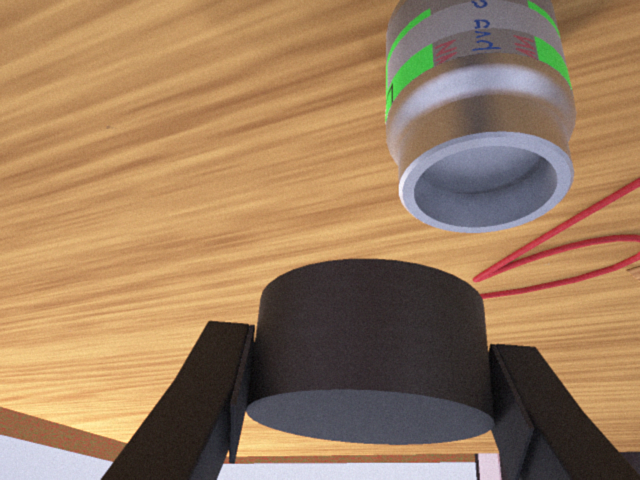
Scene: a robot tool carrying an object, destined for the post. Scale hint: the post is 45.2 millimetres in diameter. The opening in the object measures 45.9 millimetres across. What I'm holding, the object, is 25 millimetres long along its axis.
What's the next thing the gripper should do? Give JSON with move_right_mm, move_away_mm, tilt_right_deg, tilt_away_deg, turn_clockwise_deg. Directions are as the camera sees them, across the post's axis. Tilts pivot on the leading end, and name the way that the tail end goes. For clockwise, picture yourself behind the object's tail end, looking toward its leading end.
{"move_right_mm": 28.4, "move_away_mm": 13.2, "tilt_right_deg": 0, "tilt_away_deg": -1, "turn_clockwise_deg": 0}
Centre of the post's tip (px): [483, 191]
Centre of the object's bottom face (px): [369, 309]
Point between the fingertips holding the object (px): [369, 359]
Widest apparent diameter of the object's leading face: 223 px
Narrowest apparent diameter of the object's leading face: 88 px
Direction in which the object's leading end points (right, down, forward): [0.07, -0.87, 0.49]
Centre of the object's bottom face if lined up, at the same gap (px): [498, 329]
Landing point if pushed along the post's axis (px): [372, 168]
